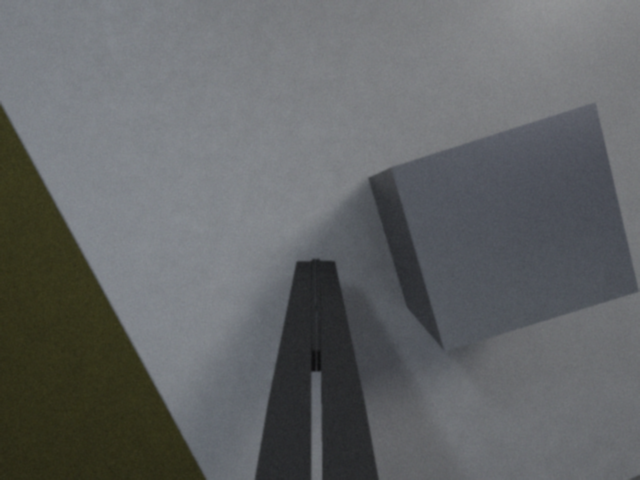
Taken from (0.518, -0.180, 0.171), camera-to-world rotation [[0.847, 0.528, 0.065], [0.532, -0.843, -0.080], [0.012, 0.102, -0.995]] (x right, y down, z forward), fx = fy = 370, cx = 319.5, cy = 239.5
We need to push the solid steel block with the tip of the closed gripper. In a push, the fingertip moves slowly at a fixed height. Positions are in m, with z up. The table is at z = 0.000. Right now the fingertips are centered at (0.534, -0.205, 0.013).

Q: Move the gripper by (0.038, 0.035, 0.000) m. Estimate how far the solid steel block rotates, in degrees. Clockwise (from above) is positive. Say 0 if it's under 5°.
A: -6

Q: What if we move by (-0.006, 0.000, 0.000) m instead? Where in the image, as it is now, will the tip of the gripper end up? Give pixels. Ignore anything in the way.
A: (303, 262)
